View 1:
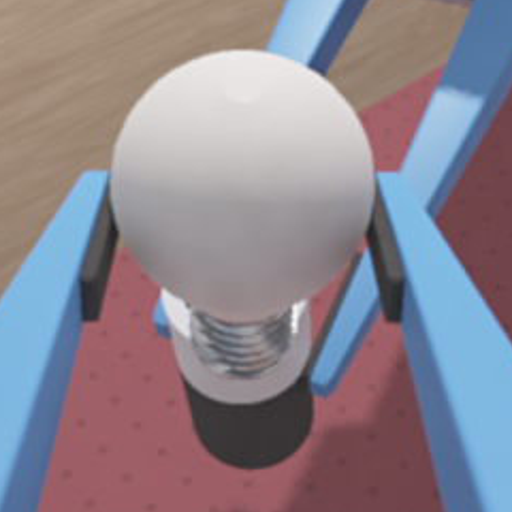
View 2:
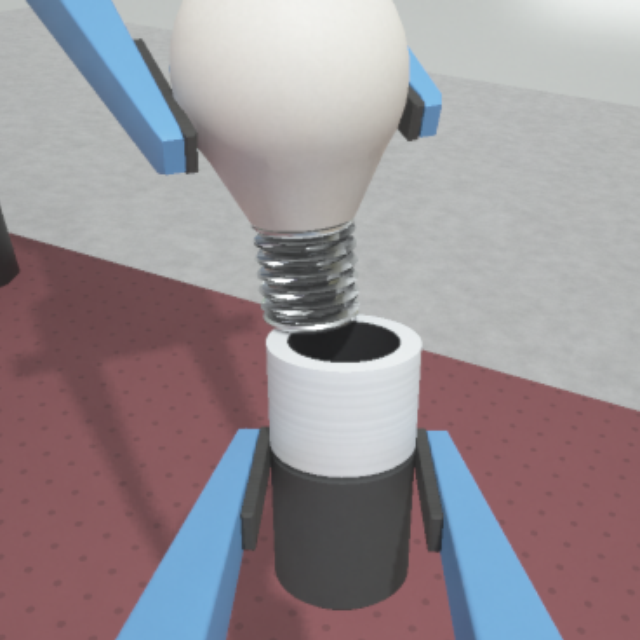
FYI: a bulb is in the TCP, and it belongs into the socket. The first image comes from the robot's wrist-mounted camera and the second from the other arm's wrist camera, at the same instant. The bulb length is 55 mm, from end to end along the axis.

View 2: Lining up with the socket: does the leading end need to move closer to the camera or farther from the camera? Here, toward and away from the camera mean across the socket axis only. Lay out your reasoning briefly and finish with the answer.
View 2: leading end at (311, 315), socket at (344, 340)
View 1: leading end at (241, 336), socket at (234, 284)
Let g be the gap along the axis, d the offset away from view 2's camera, and s the offset to the right in view 2
s ≈ -5.4 mm
In view 2 it looks 4.1 mm out along the axis: 0.93 g + 0.37 d + 0.01 s = 4.1
In view 1 it looks -8.2 mm out along the axis: 0.57 g - 0.7 d + 0.42 s = -8.2
Solving: g = 0.8 mm, d = 9.1 mm
Answer: Closer

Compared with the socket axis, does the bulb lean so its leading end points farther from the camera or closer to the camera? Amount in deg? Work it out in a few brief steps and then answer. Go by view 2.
If it were straight, the bulb would be seen about 70° from end-on
It's seen about 68° from end-on
Its tail end leans 70 - 68 = 2° closer to the camera, so its leading end points farther from the camera
Answer: Farther, 2°

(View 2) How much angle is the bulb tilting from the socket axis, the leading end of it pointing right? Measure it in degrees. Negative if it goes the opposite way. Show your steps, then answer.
Leading end at (311, 315)
30 mm back along its center line: (295, 129)
If it were straight, that would be at (309, 128)
The difference has a component of 13.9 px left
At about 6.6 px/mm, that's 13.9 / 6.6 = 2.1 mm
Its tail end leans asin(2.1 / 30) = 4° that way, so its leading end points right
Answer: 4

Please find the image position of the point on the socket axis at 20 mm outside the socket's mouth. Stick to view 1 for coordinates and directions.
(224, 210)

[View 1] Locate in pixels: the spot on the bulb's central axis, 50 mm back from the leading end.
(242, 117)

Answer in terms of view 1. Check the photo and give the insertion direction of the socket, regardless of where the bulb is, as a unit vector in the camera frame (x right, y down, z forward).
[0.08, 0.69, 0.72]

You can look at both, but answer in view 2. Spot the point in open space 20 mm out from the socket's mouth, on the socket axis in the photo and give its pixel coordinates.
(345, 214)

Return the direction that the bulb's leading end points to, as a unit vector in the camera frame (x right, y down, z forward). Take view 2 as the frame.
[0.06, 0.87, 0.49]

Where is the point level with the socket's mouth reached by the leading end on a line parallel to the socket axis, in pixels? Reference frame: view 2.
(311, 320)

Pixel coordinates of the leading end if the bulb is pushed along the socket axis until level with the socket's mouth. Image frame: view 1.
(242, 338)

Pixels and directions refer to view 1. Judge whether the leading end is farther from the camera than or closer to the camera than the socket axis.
Closer

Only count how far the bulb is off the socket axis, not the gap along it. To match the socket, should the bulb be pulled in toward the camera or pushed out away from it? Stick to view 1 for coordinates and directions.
Pushed out
